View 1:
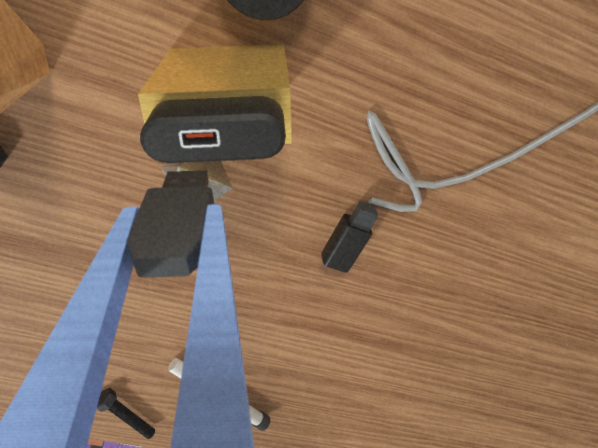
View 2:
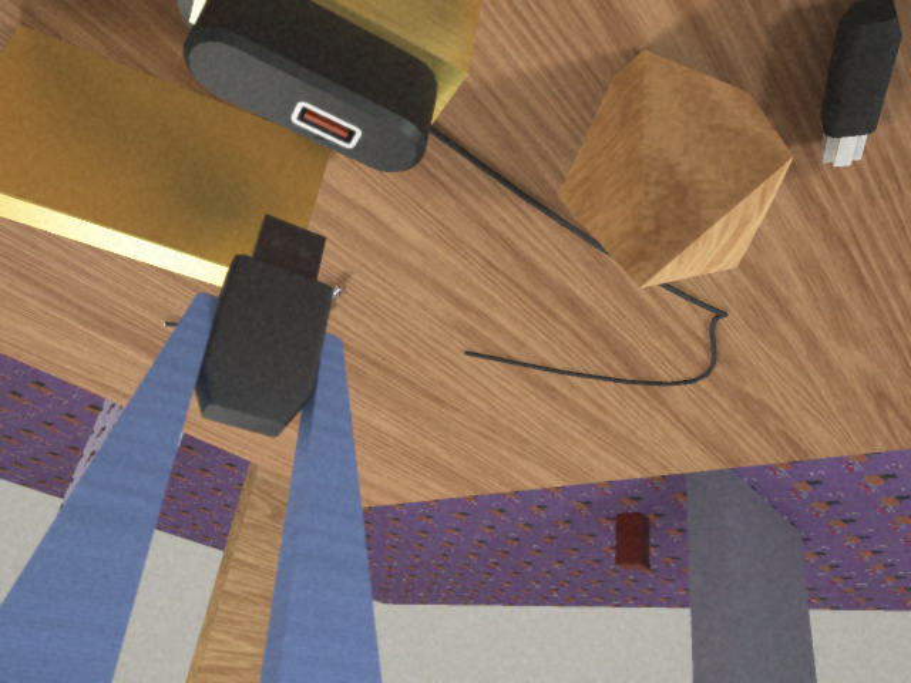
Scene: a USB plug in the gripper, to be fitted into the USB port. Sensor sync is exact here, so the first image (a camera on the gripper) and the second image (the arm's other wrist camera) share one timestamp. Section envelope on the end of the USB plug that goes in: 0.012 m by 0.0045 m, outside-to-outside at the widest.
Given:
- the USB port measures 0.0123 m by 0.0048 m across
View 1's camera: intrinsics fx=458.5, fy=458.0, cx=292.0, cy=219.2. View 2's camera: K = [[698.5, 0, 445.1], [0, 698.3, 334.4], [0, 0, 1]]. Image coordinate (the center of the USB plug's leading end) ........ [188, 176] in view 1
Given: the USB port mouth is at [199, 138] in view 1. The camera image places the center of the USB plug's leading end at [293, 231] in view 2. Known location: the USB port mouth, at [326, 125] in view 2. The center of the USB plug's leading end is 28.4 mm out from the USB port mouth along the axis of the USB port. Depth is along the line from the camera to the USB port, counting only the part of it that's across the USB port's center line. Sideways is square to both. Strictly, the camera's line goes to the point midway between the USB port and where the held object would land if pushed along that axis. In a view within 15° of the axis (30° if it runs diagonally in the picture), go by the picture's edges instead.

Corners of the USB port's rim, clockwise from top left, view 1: [181, 133], [216, 131], [217, 144], [183, 145]
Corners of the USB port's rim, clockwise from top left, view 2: [302, 104], [357, 131], [349, 145], [295, 119]
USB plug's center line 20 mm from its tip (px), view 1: [176, 216]
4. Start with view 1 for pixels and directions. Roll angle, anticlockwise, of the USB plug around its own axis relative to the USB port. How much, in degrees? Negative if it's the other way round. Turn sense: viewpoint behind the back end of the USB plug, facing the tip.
0
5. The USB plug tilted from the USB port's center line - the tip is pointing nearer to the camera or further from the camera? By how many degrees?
5 degrees nearer
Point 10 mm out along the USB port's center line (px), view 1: [196, 150]
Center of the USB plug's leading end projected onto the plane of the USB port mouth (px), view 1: [199, 138]
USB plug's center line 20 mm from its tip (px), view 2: [270, 318]
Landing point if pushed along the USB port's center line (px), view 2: [327, 125]
